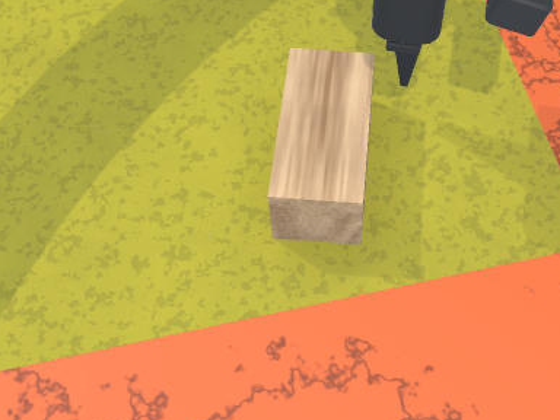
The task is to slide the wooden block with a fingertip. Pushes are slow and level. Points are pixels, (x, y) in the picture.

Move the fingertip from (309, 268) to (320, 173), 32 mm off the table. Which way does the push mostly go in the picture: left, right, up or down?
up

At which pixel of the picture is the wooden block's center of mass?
(324, 143)

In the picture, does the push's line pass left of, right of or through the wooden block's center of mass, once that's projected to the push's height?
Through it

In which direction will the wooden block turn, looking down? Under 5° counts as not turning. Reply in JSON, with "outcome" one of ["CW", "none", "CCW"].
{"outcome": "none"}
